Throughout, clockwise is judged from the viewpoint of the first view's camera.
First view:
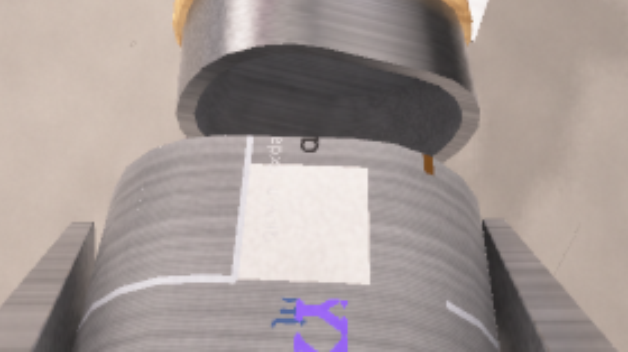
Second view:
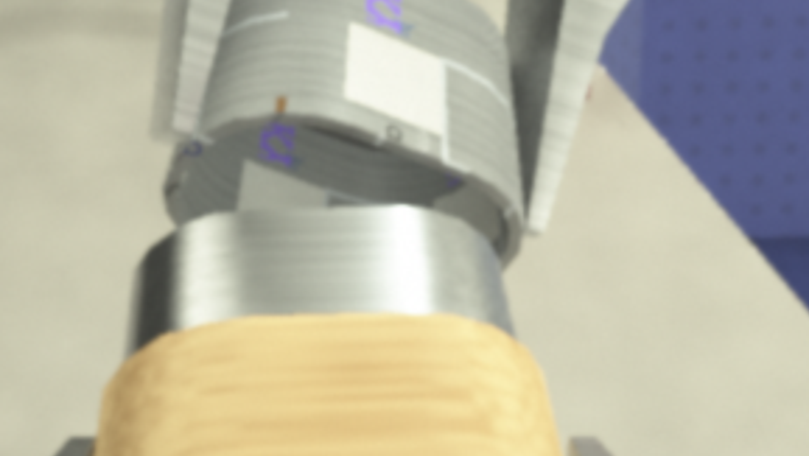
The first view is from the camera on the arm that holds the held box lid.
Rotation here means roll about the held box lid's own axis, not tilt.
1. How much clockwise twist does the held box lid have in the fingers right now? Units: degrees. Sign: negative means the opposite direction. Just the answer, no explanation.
-3

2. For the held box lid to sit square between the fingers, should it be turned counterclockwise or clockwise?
Clockwise

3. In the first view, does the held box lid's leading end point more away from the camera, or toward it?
Away
